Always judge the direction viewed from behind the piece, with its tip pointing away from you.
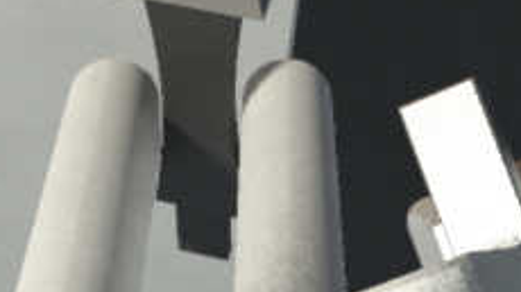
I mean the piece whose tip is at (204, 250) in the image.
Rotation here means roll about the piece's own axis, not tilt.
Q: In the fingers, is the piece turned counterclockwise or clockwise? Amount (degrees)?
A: 14 degrees clockwise
